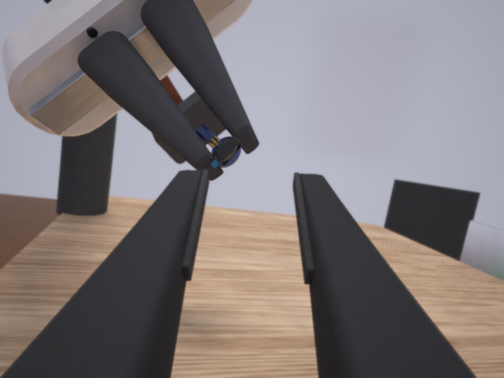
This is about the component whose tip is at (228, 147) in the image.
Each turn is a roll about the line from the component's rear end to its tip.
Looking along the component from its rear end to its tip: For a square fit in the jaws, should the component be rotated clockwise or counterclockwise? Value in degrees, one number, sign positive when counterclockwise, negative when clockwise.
12
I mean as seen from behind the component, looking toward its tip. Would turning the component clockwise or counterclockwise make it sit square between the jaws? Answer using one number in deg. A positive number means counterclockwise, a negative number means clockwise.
12
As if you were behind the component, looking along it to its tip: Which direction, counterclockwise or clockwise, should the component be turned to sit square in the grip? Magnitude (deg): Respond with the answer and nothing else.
Counterclockwise, 12°
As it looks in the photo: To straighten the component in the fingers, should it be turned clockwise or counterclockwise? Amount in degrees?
Clockwise, 12°
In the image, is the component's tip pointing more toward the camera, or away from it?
Toward
